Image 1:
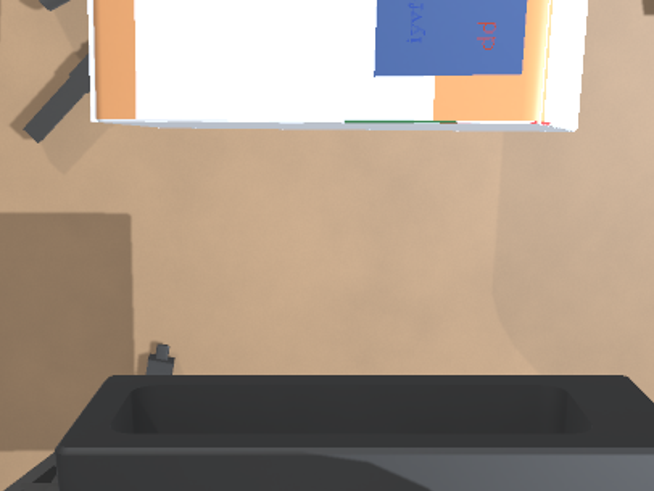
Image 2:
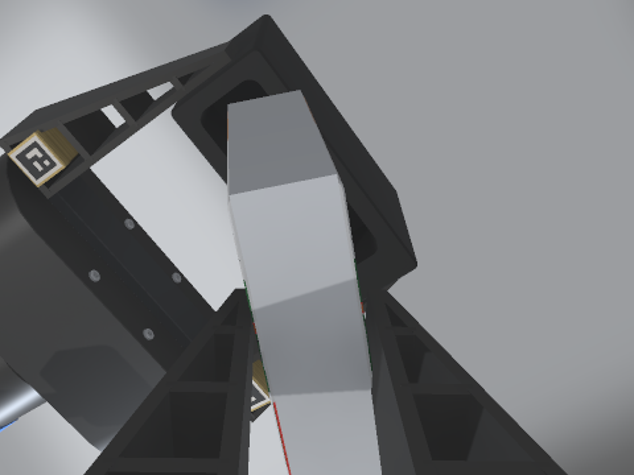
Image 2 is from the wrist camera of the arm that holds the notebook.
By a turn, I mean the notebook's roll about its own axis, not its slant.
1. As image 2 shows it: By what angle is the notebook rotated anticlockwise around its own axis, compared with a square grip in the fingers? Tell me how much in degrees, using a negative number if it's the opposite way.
11
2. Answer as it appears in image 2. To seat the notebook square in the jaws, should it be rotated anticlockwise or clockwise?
clockwise
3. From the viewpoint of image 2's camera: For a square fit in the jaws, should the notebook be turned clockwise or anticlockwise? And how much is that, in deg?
11 degrees clockwise
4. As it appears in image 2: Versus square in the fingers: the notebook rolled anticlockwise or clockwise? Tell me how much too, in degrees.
11 degrees anticlockwise
